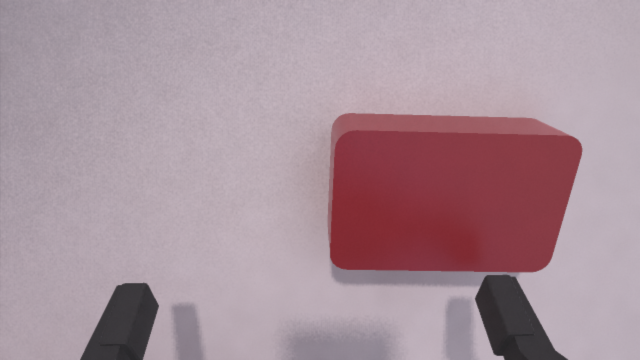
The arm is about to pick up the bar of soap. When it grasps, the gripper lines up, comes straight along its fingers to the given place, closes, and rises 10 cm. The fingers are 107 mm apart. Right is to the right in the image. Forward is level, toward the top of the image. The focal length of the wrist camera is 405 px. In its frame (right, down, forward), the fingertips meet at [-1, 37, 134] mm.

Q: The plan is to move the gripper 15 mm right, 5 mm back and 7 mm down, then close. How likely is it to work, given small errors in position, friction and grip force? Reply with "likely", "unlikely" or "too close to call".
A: unlikely

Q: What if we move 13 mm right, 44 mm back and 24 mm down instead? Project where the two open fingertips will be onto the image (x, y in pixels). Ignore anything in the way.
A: [222, 341] and [472, 335]

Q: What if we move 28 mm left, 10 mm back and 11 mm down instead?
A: [91, 299] and [386, 292]
